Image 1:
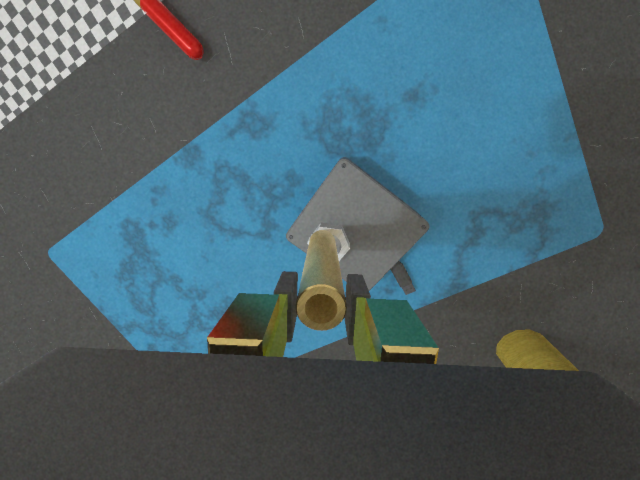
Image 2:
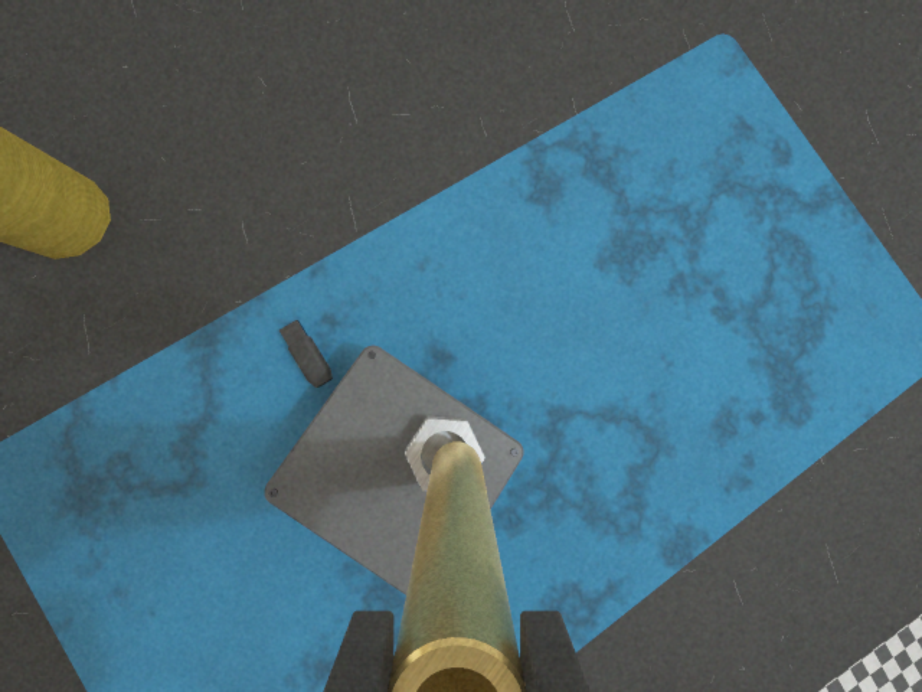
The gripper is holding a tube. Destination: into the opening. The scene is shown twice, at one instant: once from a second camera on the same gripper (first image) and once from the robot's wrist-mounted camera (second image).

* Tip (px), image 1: (322, 242)
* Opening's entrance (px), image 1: (328, 246)
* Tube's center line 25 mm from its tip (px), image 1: (322, 251)
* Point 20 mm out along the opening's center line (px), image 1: (326, 255)
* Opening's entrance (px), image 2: (445, 455)
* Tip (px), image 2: (456, 466)
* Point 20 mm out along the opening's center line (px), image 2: (447, 465)
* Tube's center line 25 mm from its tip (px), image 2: (456, 487)
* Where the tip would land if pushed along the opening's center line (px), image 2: (456, 464)
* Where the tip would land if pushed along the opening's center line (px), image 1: (322, 241)
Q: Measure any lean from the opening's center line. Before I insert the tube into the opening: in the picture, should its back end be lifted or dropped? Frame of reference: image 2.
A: Lifted
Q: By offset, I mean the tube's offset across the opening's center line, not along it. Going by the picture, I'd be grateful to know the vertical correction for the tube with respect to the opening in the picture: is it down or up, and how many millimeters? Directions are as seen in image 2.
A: Up, 4.1 mm
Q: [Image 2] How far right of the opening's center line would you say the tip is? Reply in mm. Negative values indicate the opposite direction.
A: 5.2
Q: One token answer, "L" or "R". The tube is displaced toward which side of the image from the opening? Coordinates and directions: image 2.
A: R
